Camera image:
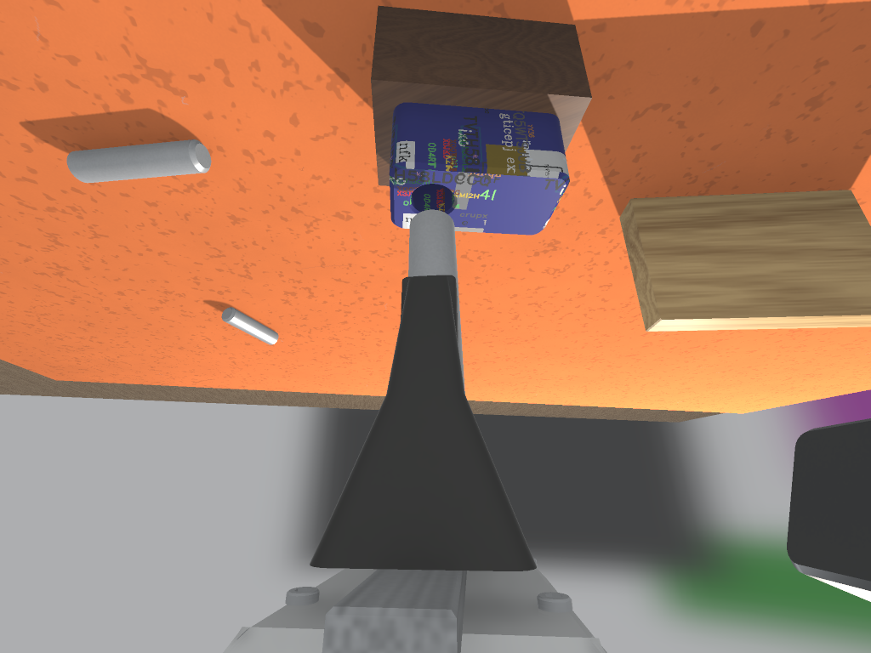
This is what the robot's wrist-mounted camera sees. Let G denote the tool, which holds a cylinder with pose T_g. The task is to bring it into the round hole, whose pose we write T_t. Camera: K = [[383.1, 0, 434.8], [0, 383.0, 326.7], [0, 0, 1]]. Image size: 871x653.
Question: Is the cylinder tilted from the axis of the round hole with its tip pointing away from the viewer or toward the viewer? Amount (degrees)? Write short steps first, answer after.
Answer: If it were straight, the cylinder would be seen about 52° from end-on
It's seen about 42° from end-on
Its tail end leans 52 - 42 = 10° toward the viewer, so its tip points away from the viewer
Final answer: away, 10 degrees
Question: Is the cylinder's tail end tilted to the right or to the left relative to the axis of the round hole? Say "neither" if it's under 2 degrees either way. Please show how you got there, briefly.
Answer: Tip at (432, 223)
20 mm back along its center line: (432, 274)
If it were straight, that would be at (431, 281)
The difference has a component of 1.2 px to the right
At about 3.62 px/mm, that's 1.2 / 3.62 = 0.3 mm
Its tail end leans asin(0.3 / 20) = 1° that way, so its tip points to the left
Final answer: neither
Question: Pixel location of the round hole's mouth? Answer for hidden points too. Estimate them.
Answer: (432, 201)
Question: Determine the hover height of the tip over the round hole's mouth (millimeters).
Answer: 7.6 mm
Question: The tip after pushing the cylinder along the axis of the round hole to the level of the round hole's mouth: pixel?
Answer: (432, 203)
